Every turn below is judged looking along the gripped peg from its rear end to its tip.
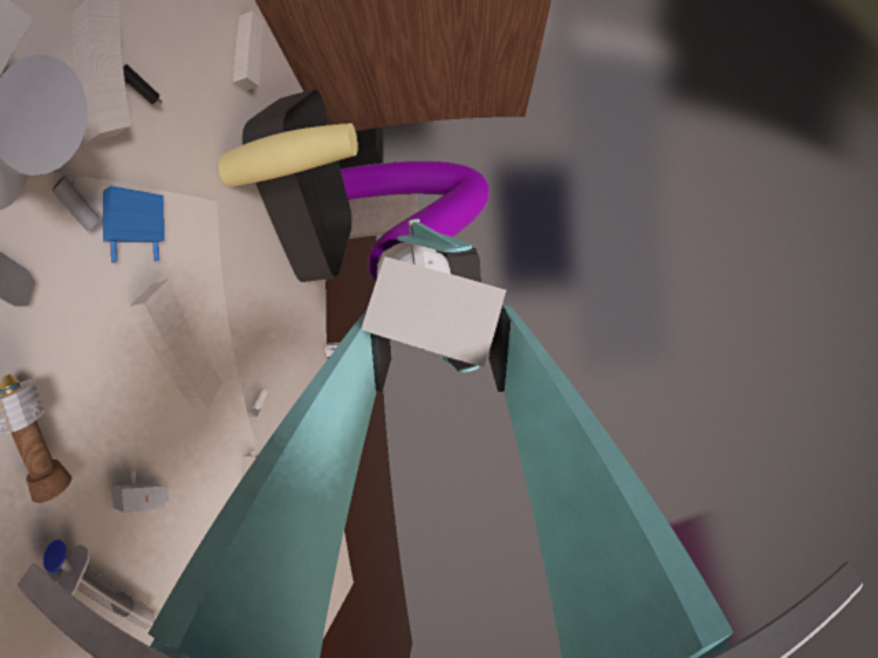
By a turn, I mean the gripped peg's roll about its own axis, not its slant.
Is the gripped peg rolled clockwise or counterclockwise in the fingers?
Clockwise
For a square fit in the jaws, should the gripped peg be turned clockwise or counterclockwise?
Counterclockwise
